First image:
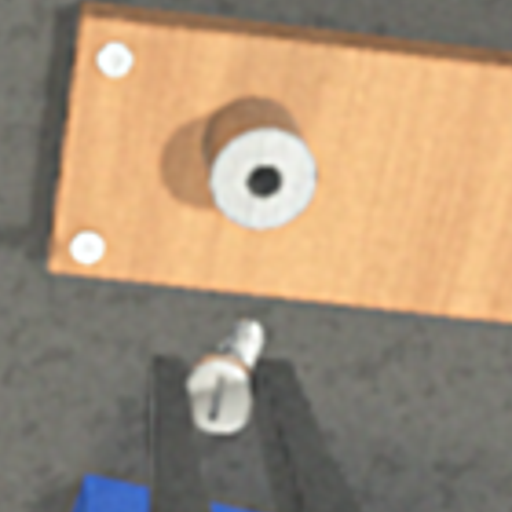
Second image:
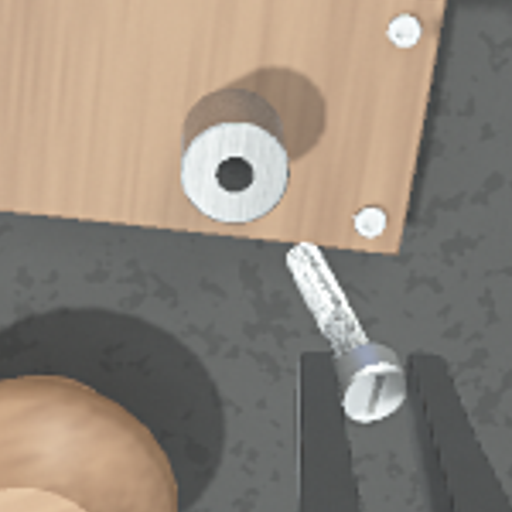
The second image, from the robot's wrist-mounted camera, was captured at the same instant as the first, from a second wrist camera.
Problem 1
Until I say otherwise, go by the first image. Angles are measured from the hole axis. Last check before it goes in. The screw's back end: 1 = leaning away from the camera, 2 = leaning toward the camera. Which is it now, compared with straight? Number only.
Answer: 2
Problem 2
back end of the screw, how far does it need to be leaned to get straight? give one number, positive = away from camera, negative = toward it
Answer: +16°
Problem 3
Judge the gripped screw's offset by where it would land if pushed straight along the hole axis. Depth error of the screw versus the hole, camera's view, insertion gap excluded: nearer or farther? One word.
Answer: farther
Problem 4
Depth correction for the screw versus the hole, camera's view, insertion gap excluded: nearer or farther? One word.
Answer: nearer
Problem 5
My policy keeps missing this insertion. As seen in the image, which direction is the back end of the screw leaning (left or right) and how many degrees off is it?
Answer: Left, 10 degrees
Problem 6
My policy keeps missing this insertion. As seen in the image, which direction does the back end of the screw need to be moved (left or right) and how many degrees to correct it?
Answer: Right, 10 degrees
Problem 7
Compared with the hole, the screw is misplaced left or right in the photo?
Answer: Left
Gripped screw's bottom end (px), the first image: (245, 335)
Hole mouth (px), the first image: (264, 181)
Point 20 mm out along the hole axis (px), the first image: (284, 238)
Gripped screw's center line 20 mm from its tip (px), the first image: (222, 386)
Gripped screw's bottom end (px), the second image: (303, 256)
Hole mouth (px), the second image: (235, 174)
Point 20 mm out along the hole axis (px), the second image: (238, 233)
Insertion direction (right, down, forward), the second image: [0.01, -0.47, 0.88]
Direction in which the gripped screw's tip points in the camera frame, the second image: [-0.24, -0.61, 0.75]
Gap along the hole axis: 0.0378 m
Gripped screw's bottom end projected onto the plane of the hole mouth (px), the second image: (285, 141)
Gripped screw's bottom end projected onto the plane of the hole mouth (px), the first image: (214, 213)
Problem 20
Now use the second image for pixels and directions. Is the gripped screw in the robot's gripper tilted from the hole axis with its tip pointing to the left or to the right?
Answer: Left
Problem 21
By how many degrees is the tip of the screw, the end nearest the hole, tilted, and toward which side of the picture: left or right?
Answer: 13° to the left
